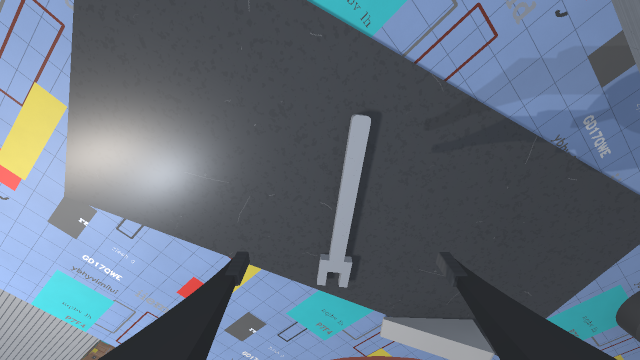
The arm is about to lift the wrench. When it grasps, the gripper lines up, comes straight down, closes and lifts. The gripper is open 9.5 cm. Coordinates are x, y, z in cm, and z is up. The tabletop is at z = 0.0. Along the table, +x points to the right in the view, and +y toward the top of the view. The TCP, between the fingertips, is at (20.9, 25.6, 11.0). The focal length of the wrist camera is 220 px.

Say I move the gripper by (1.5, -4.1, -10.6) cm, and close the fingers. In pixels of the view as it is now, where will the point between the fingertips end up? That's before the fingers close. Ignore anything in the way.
(347, 217)

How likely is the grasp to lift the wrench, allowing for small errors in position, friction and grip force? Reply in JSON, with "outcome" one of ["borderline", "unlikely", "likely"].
{"outcome": "likely"}

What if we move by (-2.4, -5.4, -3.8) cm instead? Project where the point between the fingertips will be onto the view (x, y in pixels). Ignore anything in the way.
(303, 278)

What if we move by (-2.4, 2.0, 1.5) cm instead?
(290, 243)

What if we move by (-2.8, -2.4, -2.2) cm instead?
(294, 262)

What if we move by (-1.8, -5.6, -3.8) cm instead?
(311, 280)
